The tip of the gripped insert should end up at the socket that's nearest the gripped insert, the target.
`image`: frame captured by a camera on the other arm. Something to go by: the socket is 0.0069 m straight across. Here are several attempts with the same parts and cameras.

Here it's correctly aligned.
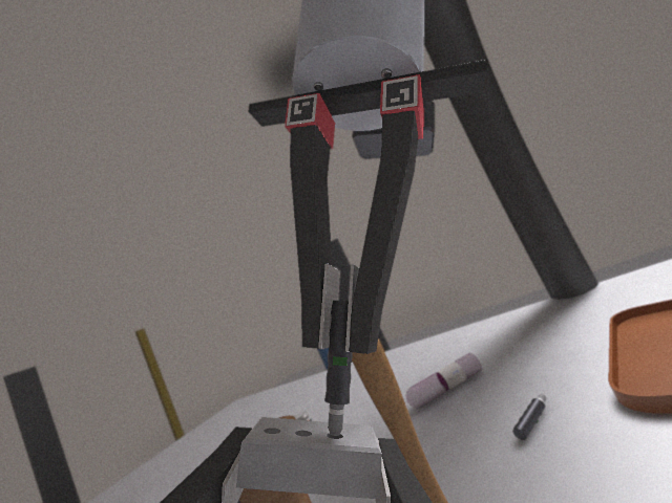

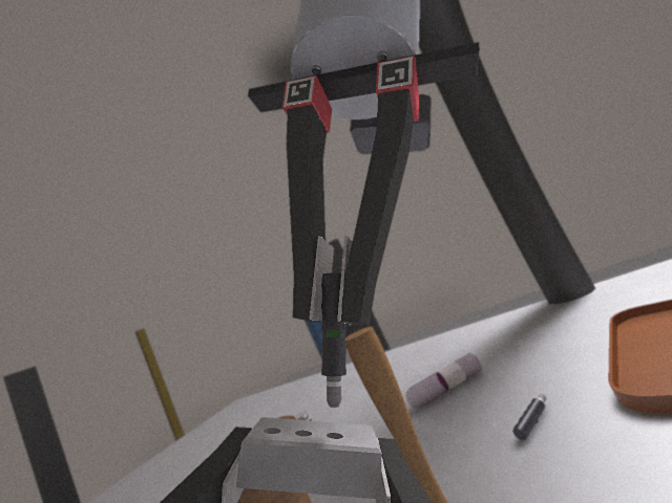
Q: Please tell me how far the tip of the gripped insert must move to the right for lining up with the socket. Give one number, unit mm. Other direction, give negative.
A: 1.1

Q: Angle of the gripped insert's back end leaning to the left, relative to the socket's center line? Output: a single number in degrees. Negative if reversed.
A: 4.3

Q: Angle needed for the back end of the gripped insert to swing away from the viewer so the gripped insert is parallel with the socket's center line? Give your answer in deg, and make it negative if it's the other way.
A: 1.3
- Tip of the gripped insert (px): (333, 406)
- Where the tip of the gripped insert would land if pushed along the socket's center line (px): (331, 438)

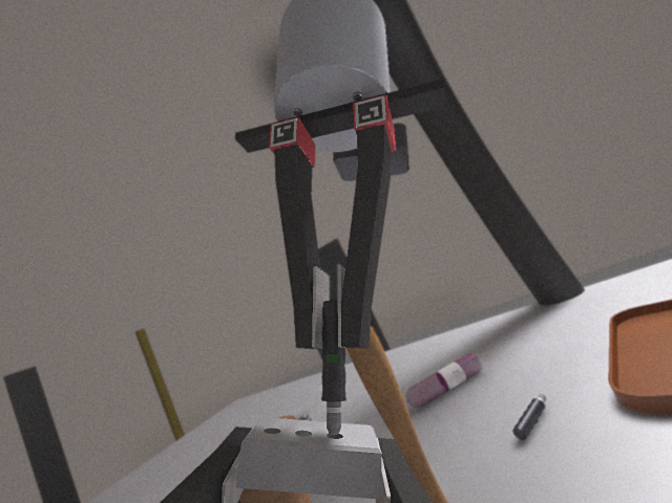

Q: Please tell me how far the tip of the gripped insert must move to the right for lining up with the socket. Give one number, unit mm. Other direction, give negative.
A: 0.4

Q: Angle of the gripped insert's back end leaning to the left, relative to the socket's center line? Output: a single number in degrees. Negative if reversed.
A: 4.5

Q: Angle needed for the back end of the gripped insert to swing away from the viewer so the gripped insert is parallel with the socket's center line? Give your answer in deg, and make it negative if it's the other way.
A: -6.5
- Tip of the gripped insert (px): (333, 433)
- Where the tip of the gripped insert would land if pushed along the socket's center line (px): (333, 435)
